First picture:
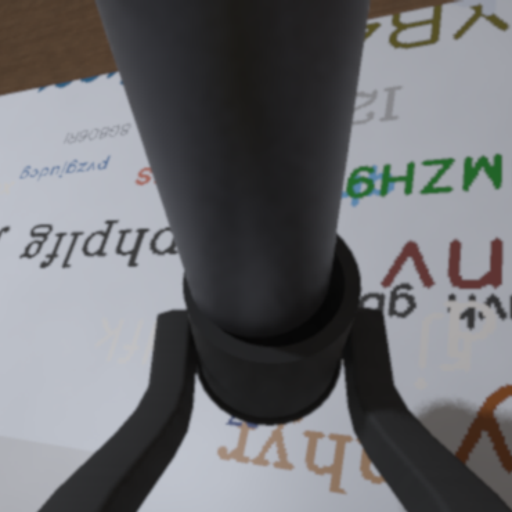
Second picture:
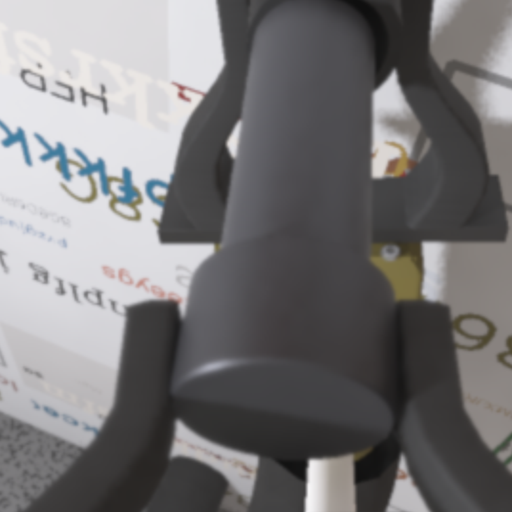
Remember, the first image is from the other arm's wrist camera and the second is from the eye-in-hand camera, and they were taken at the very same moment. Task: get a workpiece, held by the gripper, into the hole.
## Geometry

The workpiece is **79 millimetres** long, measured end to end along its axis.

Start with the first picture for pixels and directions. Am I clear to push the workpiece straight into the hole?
Not yet. Tilt the workpiece's back end 2.8° to the right, pivoting on its tip. Move the workpiece 2.1 mm to the right. Then push it straight in.
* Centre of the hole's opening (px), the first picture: (271, 280)
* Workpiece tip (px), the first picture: (258, 273)
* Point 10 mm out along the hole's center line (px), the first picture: (272, 247)
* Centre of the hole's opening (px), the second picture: (324, 48)
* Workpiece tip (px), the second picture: (313, 51)
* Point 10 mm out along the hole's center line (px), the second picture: (324, 82)
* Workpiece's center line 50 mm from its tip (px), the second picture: (295, 252)
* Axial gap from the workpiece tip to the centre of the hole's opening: 1.4 mm
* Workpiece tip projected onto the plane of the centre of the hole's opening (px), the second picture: (313, 47)
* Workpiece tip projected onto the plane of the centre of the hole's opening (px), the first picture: (258, 277)

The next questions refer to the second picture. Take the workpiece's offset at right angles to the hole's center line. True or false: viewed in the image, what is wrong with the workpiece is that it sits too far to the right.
False
